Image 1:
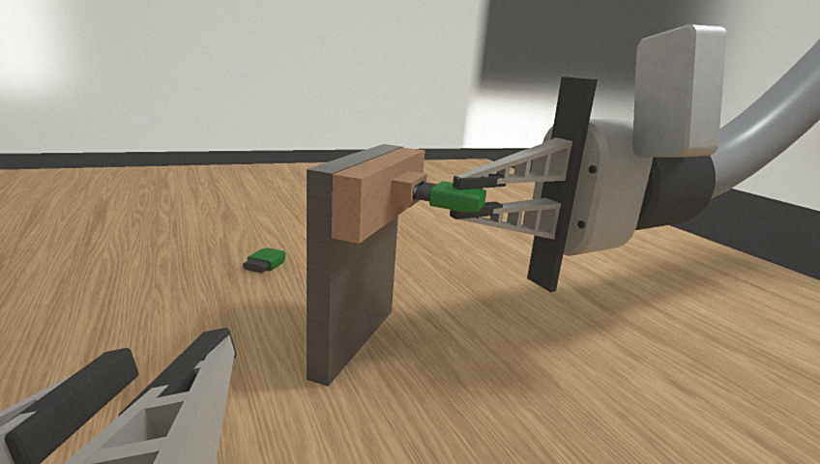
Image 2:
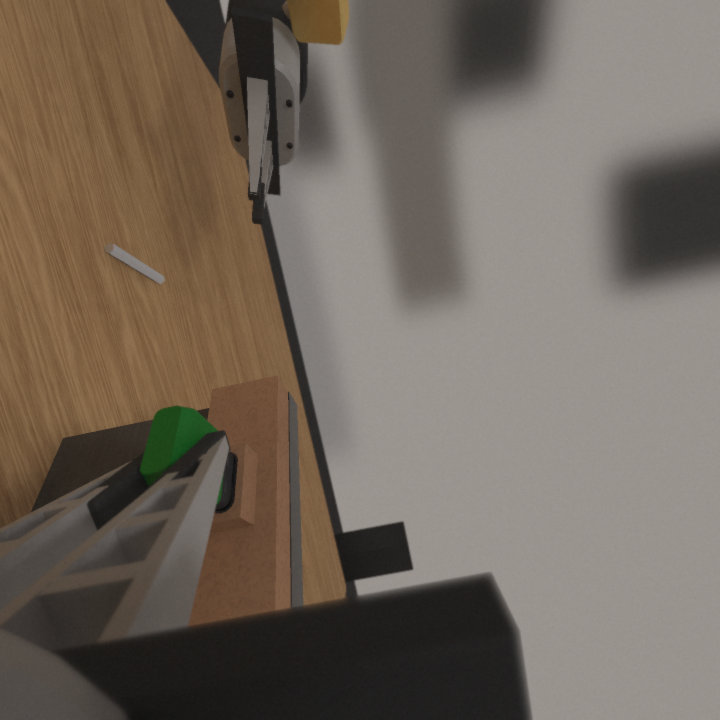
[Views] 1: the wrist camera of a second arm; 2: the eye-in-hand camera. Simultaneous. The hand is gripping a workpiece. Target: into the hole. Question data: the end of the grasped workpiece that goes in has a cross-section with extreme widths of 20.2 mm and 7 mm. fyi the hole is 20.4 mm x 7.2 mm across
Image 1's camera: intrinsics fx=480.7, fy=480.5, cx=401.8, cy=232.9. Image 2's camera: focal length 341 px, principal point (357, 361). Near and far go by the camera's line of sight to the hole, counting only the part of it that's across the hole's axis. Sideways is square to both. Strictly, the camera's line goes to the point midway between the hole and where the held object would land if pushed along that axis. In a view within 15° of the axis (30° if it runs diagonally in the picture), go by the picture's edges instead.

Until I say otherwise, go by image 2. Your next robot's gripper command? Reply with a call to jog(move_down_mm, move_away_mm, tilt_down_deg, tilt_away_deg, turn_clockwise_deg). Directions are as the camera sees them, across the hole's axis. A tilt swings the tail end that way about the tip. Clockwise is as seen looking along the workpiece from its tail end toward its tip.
jog(0.0, 0.0, 0, 0, 0)
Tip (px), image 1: (421, 190)
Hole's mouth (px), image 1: (418, 190)
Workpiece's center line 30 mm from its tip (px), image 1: (472, 199)
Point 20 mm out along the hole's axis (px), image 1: (452, 195)
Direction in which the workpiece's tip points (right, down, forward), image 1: [-0.93, -0.19, 0.31]
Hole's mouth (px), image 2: (224, 481)
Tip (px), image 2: (222, 480)
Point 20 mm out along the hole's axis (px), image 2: (195, 460)
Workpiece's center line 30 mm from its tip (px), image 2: (173, 445)
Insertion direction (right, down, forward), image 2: [0.16, 0.60, 0.78]
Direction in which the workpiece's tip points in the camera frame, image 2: [0.16, 0.60, 0.78]
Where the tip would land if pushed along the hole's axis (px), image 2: (224, 481)
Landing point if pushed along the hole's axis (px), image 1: (418, 190)
